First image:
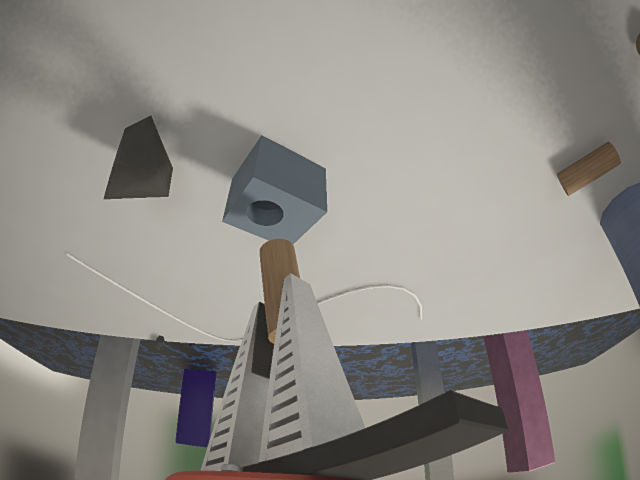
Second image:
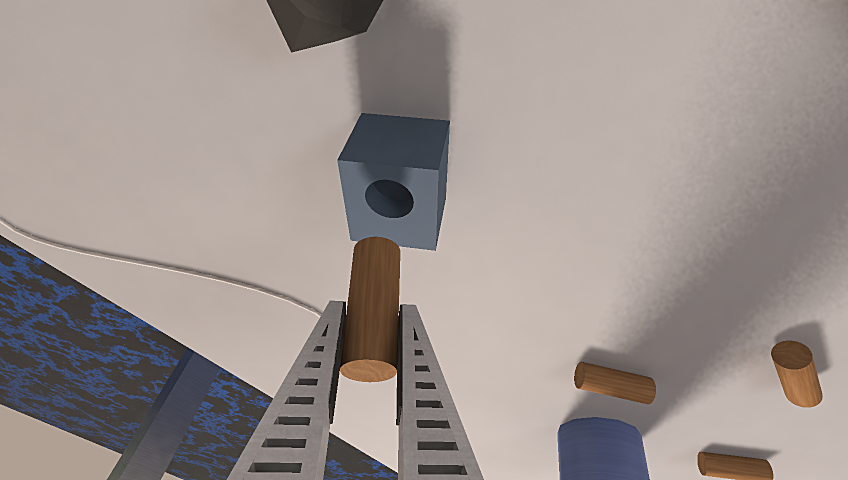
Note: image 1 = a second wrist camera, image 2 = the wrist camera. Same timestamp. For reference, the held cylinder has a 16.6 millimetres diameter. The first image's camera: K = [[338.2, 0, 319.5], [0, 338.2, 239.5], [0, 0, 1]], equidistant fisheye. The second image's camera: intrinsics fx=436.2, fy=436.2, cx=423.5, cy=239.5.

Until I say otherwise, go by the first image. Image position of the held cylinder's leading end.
[277, 251]
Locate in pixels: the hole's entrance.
[264, 213]
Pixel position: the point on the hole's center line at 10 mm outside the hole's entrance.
[262, 229]
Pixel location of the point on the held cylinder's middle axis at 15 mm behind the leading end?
[280, 276]
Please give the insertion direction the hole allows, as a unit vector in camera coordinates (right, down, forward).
[-0.01, -0.79, 0.62]
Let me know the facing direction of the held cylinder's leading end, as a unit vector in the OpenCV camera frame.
[-0.19, -0.72, 0.67]
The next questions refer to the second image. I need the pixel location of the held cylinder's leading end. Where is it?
[377, 251]
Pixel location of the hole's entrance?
[389, 199]
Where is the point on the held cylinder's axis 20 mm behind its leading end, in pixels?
[373, 300]
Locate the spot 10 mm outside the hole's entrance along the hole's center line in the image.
[383, 217]
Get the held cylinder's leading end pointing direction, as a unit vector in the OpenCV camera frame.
[-0.01, -0.78, 0.63]
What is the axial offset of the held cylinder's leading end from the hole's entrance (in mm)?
18.4 mm
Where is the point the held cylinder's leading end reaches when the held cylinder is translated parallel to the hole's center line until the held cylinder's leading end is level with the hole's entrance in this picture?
[388, 216]
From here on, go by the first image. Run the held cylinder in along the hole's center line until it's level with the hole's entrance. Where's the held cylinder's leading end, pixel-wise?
[279, 221]
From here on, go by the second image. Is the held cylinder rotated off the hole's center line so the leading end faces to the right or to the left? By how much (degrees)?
left, 10.9 degrees
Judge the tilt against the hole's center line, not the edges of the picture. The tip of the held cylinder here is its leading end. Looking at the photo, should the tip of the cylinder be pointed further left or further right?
It should be pointed further right.
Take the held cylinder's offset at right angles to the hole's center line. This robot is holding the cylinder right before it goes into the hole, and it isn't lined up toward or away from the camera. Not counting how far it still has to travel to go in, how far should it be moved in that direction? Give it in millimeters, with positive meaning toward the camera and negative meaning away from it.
+8.6 mm
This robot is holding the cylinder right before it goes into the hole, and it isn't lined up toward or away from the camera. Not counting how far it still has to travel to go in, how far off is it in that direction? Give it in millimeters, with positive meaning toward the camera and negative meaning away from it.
-8.6 mm
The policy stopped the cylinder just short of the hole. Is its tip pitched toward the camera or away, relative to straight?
Its tip is pitched toward the camera.
